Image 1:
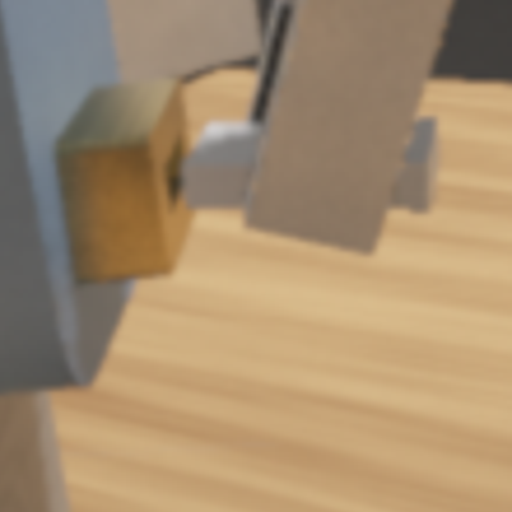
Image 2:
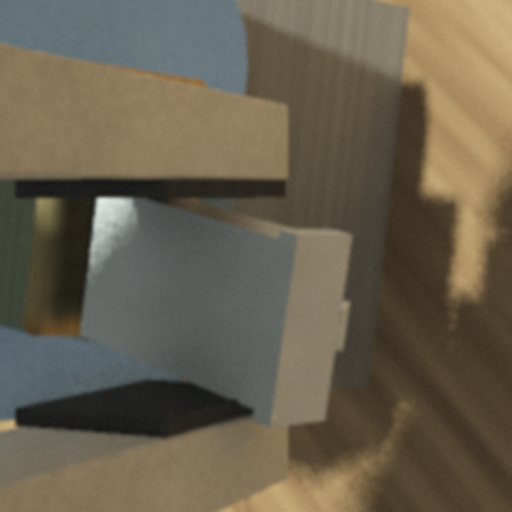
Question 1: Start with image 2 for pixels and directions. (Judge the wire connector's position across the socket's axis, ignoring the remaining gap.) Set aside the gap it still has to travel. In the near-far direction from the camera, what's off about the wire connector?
It's too near the camera.

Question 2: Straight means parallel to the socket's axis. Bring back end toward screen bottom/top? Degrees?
Toward screen top, 5°

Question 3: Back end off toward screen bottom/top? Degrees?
Toward screen bottom, 5°

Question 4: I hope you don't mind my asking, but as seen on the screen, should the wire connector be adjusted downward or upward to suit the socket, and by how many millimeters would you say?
Upward, 5.0 mm

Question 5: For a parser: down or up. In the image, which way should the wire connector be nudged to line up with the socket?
up

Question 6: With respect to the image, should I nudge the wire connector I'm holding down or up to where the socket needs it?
up

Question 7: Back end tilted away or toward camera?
away

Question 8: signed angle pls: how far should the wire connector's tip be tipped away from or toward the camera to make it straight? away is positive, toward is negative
+5°

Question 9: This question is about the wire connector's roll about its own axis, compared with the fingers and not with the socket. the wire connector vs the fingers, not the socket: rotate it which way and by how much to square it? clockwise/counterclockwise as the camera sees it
counterclockwise, 2°

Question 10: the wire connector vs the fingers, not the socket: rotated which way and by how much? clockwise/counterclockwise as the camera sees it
clockwise, 2°

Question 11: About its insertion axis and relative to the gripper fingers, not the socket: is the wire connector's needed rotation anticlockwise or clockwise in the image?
anticlockwise

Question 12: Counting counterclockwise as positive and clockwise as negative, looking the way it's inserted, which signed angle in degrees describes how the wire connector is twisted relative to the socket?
2°

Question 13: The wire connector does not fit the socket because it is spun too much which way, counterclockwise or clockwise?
counterclockwise
